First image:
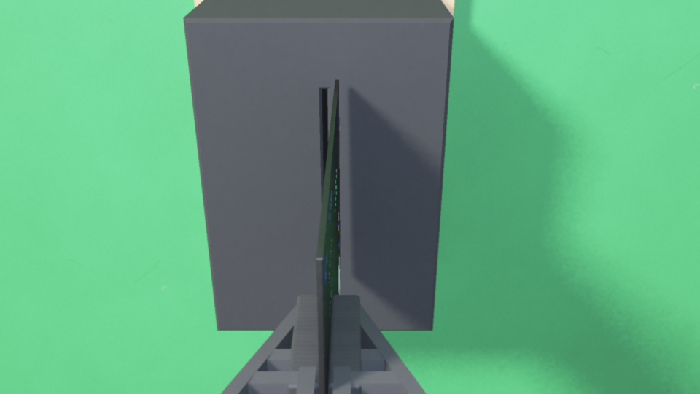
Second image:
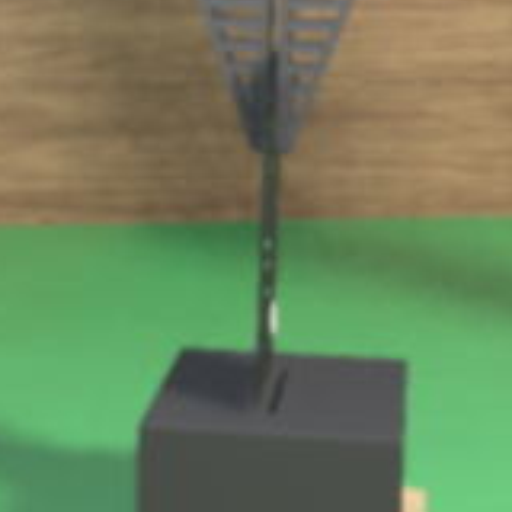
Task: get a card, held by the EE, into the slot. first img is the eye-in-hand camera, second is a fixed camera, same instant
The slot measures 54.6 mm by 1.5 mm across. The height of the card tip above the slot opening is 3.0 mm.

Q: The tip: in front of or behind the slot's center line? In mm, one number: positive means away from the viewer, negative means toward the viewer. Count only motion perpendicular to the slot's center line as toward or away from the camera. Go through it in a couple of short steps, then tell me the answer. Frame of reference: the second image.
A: The second image: tip at (264, 380), slot at (277, 389)
The first image: tip at (337, 181), slot at (326, 189)
Let g be the gap along the axis, d the offset away from the second image's camera, and s the offset to the right in the second image
s ≈ -3.4 mm
In the second image it looks 2.1 mm out along the axis: 0.97 g + 0.23 d = 2.1
In the first image it looks -2.3 mm out along the axis: 0.43 g + 0.89 d + 0.13 s = -2.3
Solving: g = 3.0 mm, d = -3.5 mm
Answer: -3.5
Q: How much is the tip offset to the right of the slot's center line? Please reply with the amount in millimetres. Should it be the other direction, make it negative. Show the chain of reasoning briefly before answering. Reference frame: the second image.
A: Tip at (264, 380), slot at (277, 389)
Gap along the axis ≈ 3.0 mm
Pushed straight in, it lands at (264, 391)
Its miss has a component of 13.1 px to the left
Scale that way ≈ 3.85 px/mm
Offset = 13.1 / 3.85 = 3.4 mm
Answer: -3.4
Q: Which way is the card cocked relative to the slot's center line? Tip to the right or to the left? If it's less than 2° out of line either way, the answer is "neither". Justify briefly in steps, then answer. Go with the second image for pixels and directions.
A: Tip at (264, 380)
50 mm back along its center line: (270, 190)
If it were straight, that would be at (269, 190)
The difference has a component of 1.3 px to the right
At about 3.9 px/mm, that's 1.3 / 3.9 = 0.3 mm
Its rear end leans asin(0.3 / 50) = 0° that way
Answer: neither
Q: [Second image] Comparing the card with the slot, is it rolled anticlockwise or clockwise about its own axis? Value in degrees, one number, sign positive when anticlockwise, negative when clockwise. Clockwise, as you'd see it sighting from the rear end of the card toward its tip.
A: 0
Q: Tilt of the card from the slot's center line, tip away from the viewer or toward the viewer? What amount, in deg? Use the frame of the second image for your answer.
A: 1° away
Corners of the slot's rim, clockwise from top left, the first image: (321, 93), (327, 93), (330, 273), (325, 273)
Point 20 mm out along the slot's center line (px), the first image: (323, 225)
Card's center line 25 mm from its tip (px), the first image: (335, 225)
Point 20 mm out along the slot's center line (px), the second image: (279, 314)
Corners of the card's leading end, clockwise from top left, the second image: (269, 357), (273, 357), (258, 405), (254, 404)
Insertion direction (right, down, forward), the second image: [-0.01, 0.99, 0.11]
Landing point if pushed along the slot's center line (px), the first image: (338, 176)
